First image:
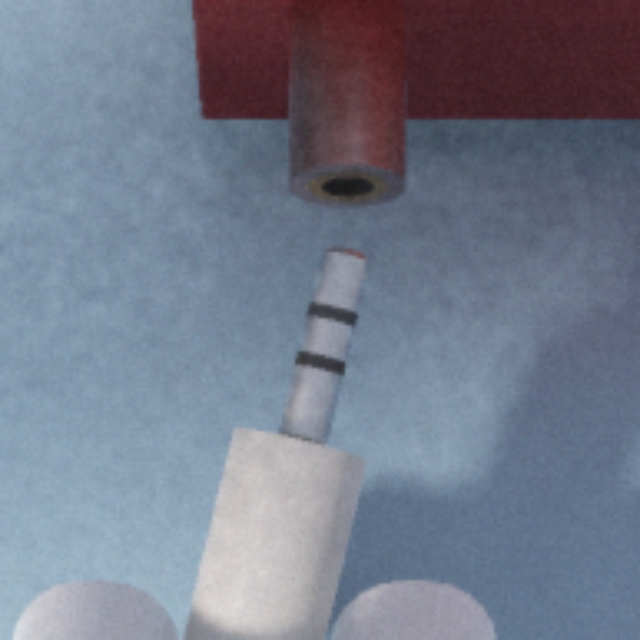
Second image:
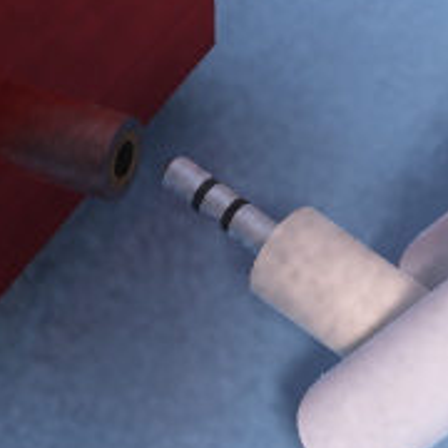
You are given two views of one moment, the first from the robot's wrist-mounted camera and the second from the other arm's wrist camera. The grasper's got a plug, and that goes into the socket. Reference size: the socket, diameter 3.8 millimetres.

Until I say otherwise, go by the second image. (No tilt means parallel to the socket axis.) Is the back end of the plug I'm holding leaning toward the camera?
Yes.
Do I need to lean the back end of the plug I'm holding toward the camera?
No.
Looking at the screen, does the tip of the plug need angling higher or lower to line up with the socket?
Lower
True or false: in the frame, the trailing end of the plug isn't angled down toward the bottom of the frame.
False
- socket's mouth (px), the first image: (347, 186)
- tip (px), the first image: (348, 251)
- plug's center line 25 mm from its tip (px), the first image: (263, 598)
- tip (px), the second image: (170, 169)
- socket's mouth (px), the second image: (123, 159)
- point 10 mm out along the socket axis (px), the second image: (217, 187)
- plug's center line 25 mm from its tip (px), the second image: (374, 316)
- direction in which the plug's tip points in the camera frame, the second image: [-0.77, -0.59, 0.25]
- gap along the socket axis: 5 mm
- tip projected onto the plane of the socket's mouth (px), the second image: (123, 155)
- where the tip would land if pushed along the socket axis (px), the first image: (347, 183)
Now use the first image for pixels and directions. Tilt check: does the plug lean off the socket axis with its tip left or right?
right
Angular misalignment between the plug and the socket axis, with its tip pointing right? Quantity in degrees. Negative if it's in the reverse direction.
+14.0
